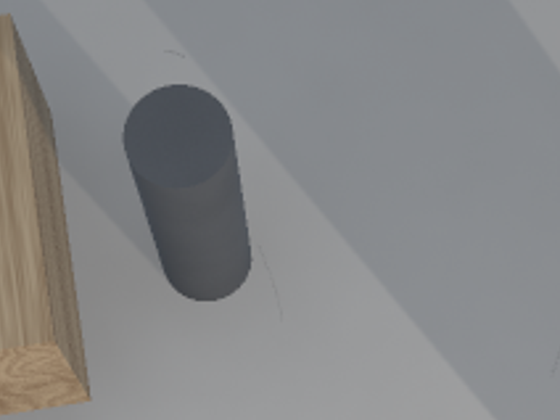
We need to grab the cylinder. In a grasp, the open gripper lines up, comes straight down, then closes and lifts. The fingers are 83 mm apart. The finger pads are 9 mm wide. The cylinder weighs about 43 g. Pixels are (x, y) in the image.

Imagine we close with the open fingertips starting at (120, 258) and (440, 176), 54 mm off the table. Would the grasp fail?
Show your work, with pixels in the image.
Way in: clear.
The fingers overlap it by 40 mm from their tips.
They only catch its edge, so the first finger pushes it aside.
Answer: Yes.
